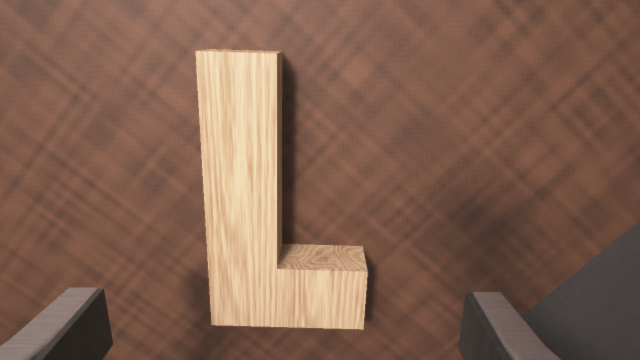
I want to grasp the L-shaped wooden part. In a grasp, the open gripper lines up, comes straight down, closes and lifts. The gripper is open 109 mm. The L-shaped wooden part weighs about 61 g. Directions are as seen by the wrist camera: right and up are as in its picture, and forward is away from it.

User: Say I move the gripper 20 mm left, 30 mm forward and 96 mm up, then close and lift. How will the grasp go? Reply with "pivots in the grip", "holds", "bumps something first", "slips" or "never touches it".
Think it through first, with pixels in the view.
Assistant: Open fingertips: (94, 38) and (381, 42)
Their height above the table: 10 mm
Way in: clear.
The fingers overlap it by 13 mm from their tips.
Width at the pads: 28 mm
Once gripped, the pads press on it head-on.
Weight: about 61 g
Center of mass: (265, 217), 67 mm horizontally from the middle of where it's gripped
The pads can hold that.
Answer: holds

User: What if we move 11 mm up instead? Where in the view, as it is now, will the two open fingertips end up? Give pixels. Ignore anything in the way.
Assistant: (109, 280) and (461, 284)
